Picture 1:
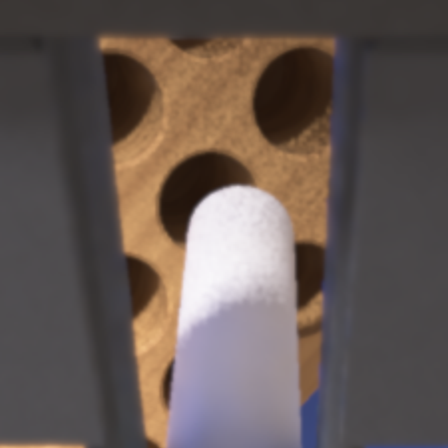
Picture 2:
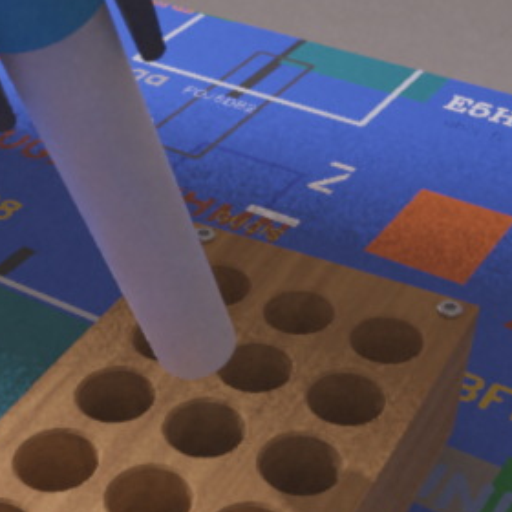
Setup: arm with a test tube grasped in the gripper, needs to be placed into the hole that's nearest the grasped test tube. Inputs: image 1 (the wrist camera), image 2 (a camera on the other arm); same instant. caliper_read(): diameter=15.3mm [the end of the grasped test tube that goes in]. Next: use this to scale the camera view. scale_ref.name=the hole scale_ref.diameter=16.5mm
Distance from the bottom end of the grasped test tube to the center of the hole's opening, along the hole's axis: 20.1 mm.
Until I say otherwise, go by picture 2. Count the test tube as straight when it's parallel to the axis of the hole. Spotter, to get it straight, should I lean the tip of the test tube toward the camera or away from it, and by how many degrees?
Toward the camera, 14°
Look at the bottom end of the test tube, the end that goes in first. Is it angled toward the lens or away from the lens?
away
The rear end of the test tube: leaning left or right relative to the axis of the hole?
left
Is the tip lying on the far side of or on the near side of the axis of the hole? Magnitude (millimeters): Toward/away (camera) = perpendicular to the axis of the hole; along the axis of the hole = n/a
far side, 0.5 mm
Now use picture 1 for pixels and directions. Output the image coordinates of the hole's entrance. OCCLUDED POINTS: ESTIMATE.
(210, 205)
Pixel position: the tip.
(241, 233)
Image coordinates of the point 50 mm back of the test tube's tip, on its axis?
(234, 413)
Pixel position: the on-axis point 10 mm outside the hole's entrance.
(227, 221)
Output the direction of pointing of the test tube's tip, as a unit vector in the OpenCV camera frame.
[0.00, -0.58, 0.81]
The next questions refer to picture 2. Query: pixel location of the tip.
(197, 348)
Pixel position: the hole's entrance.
(205, 426)
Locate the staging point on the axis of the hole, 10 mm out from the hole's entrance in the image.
(203, 390)
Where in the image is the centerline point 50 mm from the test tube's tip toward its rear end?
(104, 144)
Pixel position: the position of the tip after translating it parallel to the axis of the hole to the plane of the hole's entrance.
(202, 425)
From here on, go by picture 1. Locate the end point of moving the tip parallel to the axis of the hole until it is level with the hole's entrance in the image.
(207, 201)
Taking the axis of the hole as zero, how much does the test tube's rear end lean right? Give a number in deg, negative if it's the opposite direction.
-16
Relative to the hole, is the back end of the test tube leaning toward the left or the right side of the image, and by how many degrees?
Toward the left side, 16 degrees
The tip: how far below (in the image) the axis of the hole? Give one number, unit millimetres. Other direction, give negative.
-0.7
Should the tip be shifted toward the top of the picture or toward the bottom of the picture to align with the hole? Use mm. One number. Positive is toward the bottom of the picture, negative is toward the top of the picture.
+0.7
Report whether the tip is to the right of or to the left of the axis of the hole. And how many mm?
left, 0.6 mm
